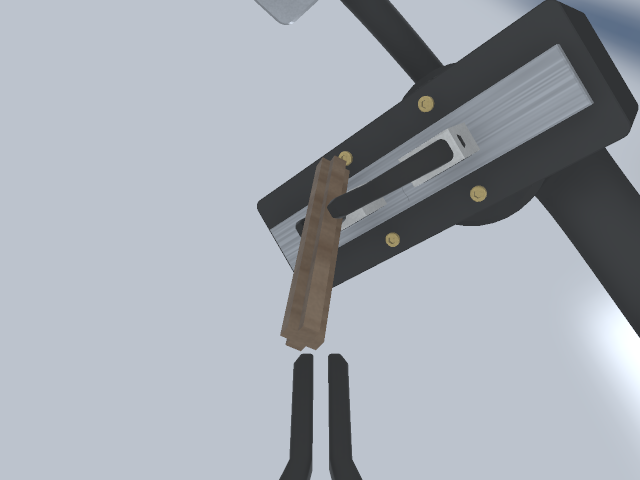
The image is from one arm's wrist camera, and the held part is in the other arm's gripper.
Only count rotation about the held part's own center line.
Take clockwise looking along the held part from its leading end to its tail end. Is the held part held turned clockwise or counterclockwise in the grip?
Counterclockwise
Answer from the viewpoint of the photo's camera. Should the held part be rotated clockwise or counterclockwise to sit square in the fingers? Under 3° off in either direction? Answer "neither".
Clockwise
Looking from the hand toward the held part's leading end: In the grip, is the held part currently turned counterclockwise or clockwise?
Clockwise
